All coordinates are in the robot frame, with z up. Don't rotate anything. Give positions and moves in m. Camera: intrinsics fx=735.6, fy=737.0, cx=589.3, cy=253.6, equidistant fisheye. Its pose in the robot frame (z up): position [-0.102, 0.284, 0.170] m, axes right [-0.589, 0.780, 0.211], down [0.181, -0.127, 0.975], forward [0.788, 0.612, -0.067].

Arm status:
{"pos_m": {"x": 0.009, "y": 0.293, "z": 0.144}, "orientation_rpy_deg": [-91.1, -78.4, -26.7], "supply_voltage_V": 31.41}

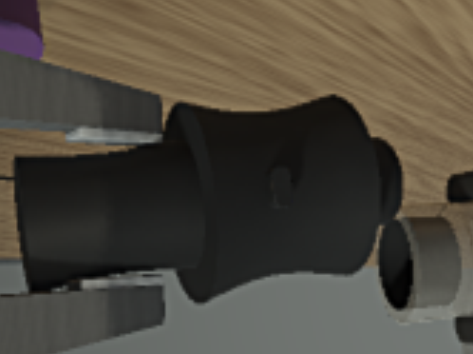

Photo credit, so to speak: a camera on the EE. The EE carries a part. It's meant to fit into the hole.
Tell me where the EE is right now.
{"x": 0.009, "y": 0.293, "z": 0.144}
